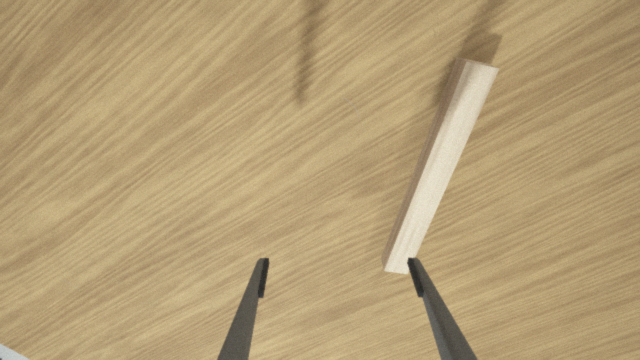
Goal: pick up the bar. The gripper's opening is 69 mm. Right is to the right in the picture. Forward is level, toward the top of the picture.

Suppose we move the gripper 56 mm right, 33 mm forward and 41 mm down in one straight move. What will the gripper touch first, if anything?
Nothing

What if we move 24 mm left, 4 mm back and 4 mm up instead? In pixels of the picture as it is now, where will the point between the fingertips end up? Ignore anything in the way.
(291, 272)

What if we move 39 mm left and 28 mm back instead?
(264, 299)

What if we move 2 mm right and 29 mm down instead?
(339, 224)

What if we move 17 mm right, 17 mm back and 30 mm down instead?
(363, 245)
